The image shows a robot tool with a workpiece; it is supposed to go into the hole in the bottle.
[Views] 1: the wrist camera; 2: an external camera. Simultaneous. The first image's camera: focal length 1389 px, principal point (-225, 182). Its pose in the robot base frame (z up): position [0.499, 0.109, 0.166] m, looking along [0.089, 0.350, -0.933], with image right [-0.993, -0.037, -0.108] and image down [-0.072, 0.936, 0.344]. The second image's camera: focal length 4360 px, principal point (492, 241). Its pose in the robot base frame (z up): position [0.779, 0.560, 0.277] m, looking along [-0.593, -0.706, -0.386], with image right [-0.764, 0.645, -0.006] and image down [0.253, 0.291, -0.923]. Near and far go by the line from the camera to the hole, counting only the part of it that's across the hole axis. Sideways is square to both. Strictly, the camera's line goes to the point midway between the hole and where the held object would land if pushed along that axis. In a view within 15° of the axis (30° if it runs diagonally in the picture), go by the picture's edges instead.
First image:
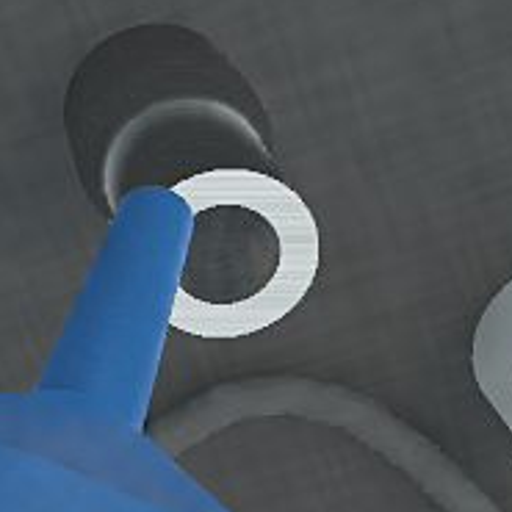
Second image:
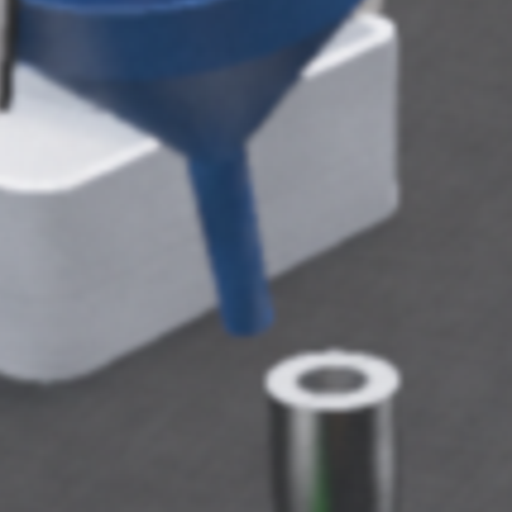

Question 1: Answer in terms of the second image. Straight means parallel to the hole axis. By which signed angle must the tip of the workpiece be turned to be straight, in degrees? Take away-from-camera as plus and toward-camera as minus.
-19°
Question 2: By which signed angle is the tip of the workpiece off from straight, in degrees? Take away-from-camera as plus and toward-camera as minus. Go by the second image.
+19°
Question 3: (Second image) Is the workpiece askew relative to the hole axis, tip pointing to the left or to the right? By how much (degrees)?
Right, 7°
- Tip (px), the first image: (154, 218)
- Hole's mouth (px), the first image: (224, 255)
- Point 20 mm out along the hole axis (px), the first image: (273, 355)
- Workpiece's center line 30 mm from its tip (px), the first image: (76, 439)
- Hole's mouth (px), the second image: (332, 380)
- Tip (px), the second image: (247, 320)
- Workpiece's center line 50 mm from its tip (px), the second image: (189, 18)
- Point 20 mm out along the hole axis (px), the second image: (329, 237)
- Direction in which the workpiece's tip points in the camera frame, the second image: [0.10, 0.74, 0.66]
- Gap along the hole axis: 8.8 mm
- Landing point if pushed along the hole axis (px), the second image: (249, 382)
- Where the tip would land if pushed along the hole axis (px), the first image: (140, 182)
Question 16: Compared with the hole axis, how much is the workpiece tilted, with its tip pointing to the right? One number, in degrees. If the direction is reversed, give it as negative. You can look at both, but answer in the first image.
+20
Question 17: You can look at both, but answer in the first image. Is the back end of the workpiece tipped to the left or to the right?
left
